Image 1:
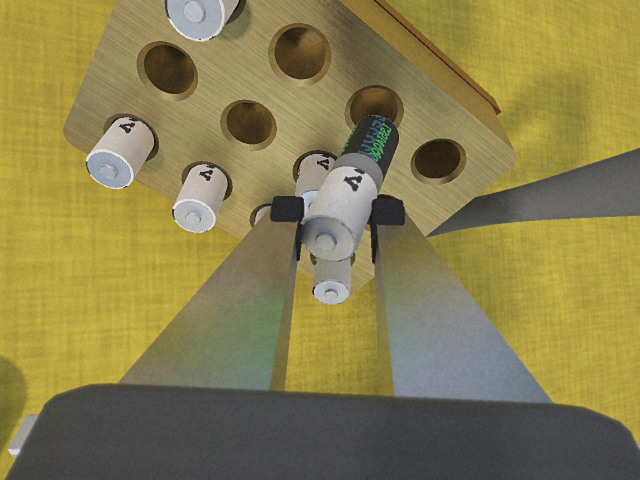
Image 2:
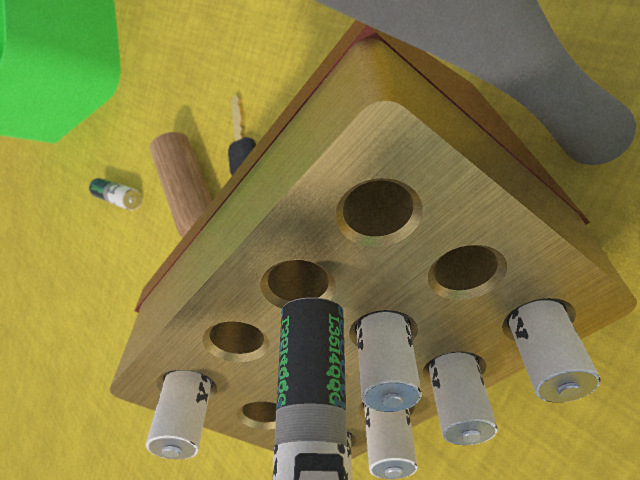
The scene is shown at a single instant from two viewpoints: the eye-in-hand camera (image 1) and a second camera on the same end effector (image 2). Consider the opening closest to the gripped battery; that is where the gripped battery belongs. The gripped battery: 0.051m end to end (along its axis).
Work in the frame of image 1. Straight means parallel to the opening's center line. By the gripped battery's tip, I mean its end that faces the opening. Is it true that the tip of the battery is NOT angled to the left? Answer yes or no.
yes
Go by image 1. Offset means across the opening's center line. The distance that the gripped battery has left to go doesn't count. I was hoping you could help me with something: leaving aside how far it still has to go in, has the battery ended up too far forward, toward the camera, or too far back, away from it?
back
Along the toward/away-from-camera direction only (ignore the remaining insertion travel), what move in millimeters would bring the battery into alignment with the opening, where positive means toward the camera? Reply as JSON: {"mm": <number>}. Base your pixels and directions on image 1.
{"mm": 3.7}
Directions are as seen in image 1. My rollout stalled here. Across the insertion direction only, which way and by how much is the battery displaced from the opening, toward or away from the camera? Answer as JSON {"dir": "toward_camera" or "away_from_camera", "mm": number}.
{"dir": "away_from_camera", "mm": 3.7}
